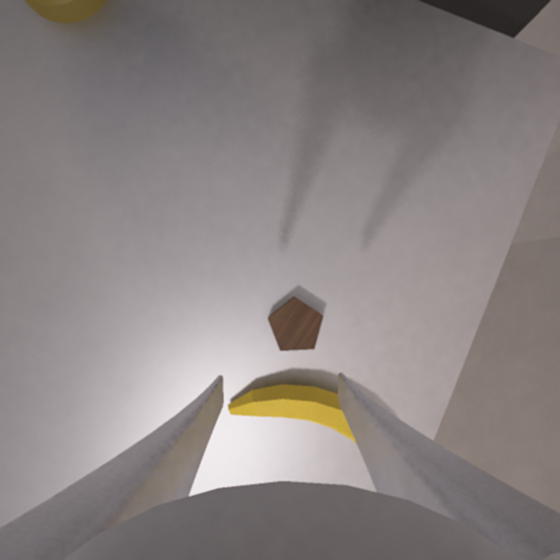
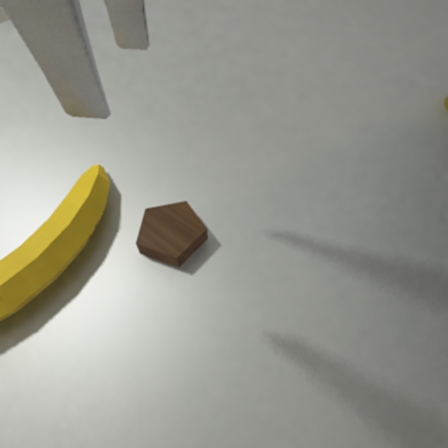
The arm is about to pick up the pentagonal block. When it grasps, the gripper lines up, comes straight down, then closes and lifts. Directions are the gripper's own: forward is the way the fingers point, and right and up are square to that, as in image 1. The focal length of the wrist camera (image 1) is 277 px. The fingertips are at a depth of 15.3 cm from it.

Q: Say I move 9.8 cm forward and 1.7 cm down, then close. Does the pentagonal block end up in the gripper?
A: No

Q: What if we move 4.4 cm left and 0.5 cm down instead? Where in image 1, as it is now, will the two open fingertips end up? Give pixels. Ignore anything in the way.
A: (143, 400) and (258, 397)

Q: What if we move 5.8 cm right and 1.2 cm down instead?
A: (328, 408) and (442, 406)
